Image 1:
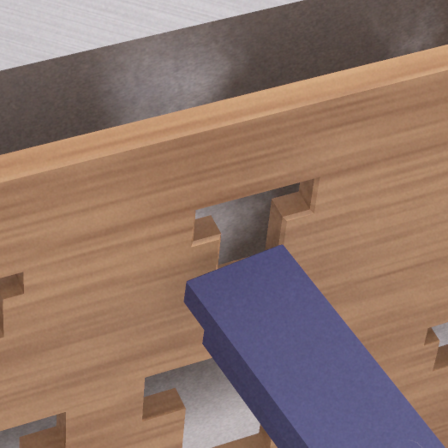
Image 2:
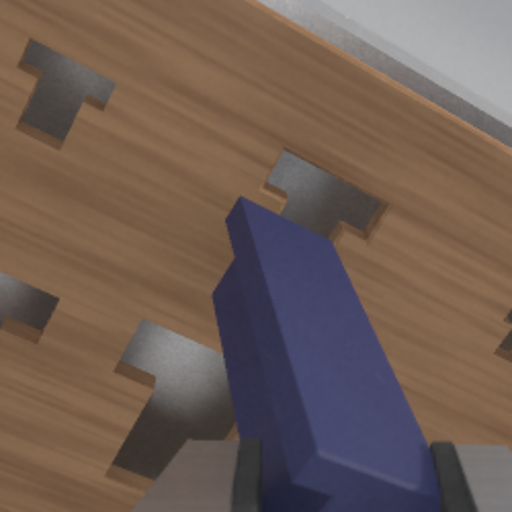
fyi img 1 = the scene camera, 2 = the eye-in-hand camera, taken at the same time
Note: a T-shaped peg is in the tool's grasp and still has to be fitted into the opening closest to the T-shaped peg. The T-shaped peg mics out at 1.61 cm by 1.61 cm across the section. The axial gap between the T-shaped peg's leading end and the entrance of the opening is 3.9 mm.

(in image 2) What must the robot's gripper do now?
Tilt the T-shaped peg's rear end 6° left and 5° to the near side, pivoting on its tip. Move the T-shaped peg 8 mm right and 2 mm to the near side. Then guide it straight in.

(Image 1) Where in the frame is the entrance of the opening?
(252, 239)

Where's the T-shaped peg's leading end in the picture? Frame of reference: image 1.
(227, 297)

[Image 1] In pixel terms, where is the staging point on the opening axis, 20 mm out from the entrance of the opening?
(311, 342)

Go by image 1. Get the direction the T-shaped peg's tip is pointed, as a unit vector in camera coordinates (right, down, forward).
[-0.50, -0.63, 0.59]

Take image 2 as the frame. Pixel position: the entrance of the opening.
(307, 229)

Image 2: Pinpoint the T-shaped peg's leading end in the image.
(258, 260)

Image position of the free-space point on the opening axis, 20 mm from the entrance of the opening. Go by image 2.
(318, 285)

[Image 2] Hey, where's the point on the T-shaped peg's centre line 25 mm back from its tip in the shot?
(286, 353)

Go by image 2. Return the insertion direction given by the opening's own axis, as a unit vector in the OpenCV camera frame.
[-0.08, -0.43, 0.90]

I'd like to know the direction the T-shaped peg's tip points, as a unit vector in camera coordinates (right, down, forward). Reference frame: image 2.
[-0.19, -0.49, 0.85]

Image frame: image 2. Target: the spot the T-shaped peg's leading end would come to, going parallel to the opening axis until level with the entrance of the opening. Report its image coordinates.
(258, 250)

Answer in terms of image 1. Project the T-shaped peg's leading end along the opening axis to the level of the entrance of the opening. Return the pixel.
(217, 278)
